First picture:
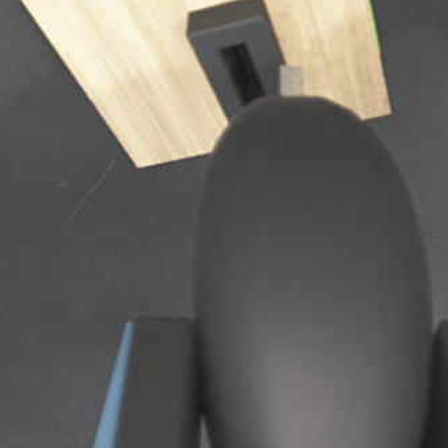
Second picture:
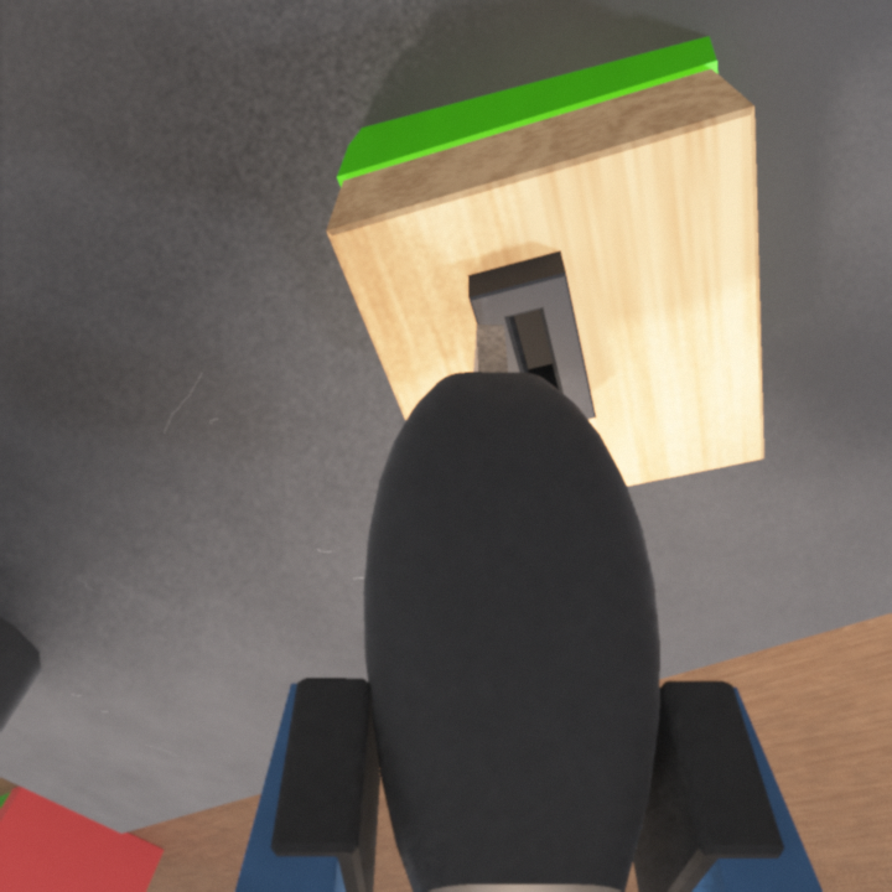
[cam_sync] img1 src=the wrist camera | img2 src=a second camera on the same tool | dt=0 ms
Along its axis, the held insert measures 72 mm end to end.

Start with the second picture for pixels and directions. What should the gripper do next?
Swing the held insert's rear end 8° to the near side, pivoting on its tip. Turn it 18° counterclockwise, as seen from its rear end. Move the held insert 8 mm right and 3 mm to the far side. Then guide it straight in.
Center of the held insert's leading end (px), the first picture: [288, 100]
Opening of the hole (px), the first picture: [246, 81]
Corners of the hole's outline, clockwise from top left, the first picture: [220, 50], [244, 44], [270, 109], [248, 114]
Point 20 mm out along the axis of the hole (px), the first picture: [247, 157]
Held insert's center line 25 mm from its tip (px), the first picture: [295, 189]
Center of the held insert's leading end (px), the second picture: [486, 366]
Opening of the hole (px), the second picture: [536, 362]
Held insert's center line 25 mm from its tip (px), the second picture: [493, 492]
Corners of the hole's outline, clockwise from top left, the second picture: [509, 319], [539, 311], [562, 402], [533, 409]
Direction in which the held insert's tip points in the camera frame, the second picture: [0.00, -0.74, 0.67]
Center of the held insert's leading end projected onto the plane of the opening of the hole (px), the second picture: [485, 352]
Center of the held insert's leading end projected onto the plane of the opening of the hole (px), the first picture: [287, 87]
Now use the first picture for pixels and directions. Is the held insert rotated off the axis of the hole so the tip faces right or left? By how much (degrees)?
0°
